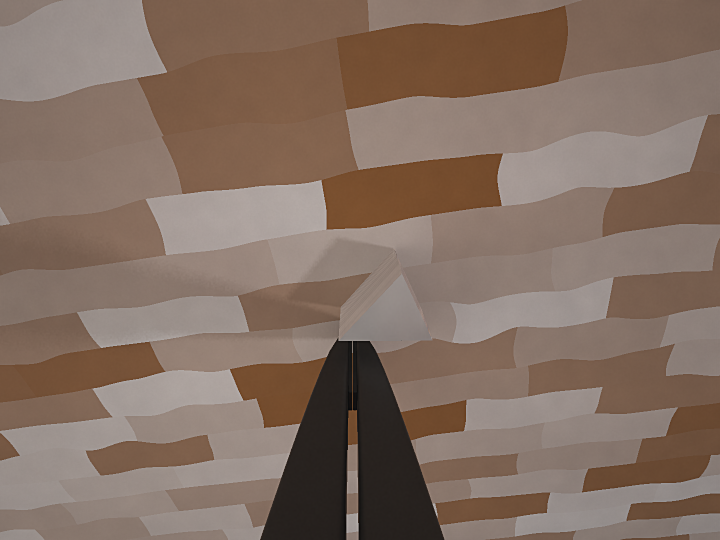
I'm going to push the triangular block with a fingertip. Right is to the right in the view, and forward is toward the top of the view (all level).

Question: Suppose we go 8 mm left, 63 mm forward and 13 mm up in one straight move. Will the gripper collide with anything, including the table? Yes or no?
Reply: Yes
